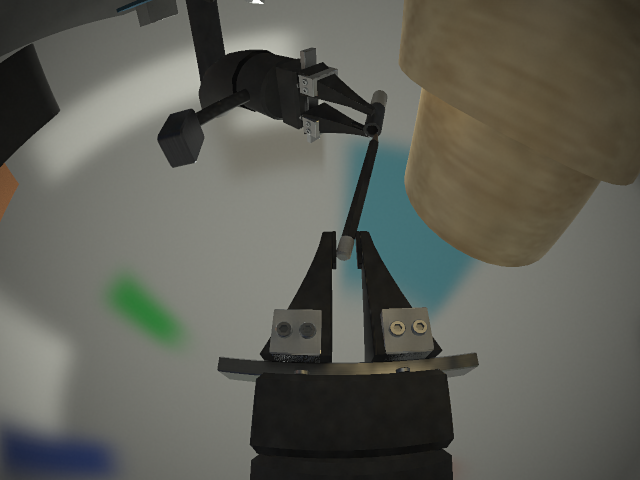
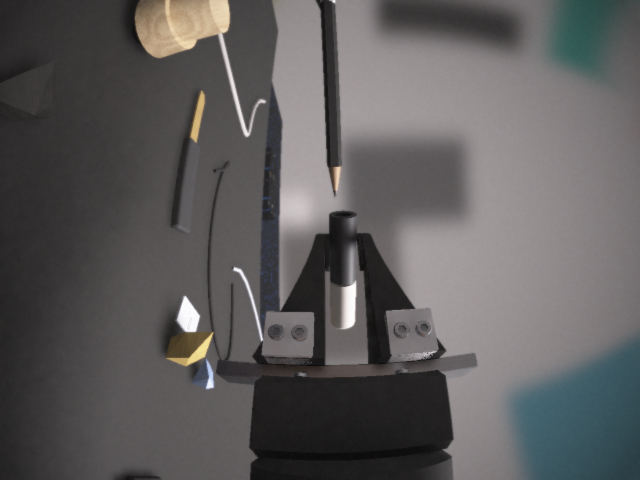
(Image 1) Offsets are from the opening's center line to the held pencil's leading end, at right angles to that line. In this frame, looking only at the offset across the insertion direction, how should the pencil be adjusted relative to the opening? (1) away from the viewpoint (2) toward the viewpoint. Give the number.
1
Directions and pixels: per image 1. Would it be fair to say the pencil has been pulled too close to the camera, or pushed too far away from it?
pulled
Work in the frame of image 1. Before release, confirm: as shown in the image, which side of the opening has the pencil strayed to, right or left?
Right
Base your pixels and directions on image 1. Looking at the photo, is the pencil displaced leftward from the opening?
No
